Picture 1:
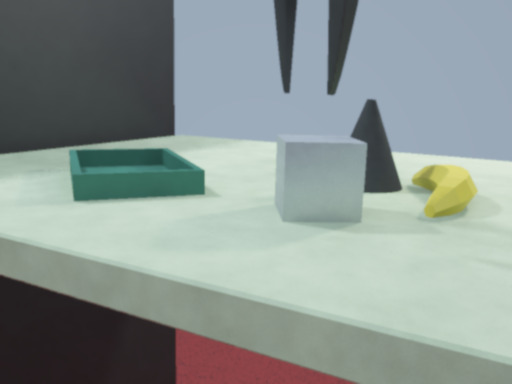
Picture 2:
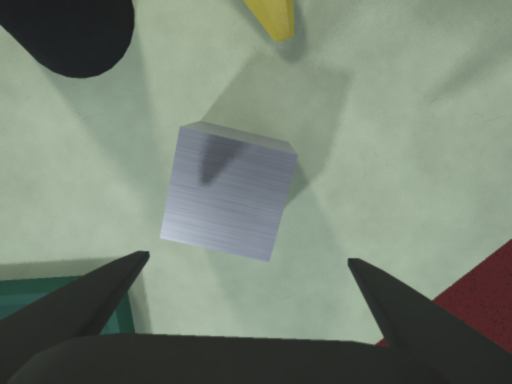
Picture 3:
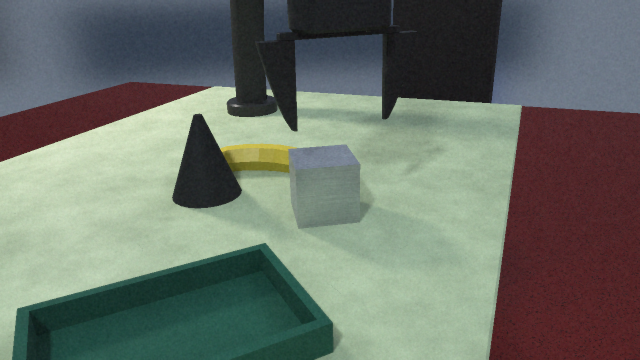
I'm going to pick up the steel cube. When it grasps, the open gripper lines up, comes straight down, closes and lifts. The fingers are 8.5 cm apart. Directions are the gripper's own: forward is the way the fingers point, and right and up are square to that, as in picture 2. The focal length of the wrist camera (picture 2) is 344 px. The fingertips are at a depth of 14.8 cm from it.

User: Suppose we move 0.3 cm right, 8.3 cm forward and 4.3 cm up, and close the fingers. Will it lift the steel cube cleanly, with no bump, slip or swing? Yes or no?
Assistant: No

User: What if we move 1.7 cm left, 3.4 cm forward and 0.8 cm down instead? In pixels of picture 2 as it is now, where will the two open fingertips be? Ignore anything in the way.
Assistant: (139, 240) and (299, 245)

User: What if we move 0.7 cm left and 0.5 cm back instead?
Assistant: (129, 257) and (333, 264)

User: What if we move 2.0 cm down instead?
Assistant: (151, 295) and (343, 302)

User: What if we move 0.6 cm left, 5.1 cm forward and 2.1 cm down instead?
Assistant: (167, 250) and (311, 255)

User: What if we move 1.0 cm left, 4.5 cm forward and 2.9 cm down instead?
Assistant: (158, 267) and (305, 272)

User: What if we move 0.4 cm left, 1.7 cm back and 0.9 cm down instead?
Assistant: (128, 294) and (346, 302)
